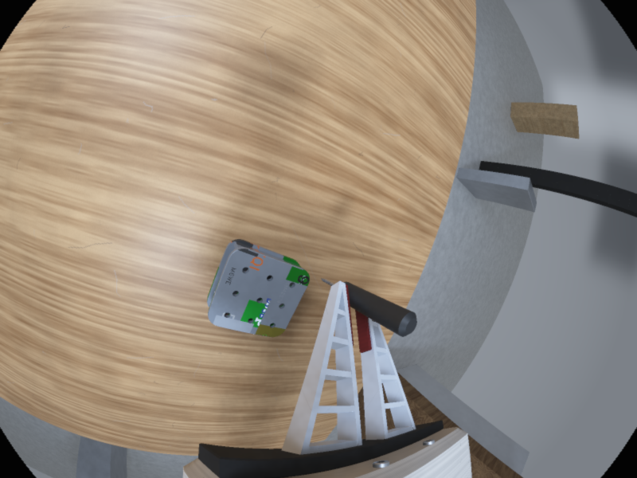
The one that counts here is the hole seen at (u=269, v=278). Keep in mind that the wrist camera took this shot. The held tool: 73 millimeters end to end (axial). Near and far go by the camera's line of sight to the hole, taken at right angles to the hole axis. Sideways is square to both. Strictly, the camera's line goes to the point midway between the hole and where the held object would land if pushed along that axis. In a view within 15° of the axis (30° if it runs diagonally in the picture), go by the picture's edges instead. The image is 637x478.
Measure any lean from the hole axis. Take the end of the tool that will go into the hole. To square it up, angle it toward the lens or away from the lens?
Toward the lens
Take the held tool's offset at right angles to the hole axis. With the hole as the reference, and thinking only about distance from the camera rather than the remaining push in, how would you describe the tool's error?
Further from the camera than the target
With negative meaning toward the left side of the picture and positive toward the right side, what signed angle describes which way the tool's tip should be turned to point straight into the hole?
+7°
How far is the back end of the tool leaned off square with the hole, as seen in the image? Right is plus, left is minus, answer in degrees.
7°
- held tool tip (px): (321, 278)
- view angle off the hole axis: 30°
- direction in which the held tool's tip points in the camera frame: [-0.47, -0.12, 0.87]
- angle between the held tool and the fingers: 45°
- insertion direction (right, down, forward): [-0.44, -0.27, 0.85]
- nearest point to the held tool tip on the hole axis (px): (274, 285)
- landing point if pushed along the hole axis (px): (314, 272)
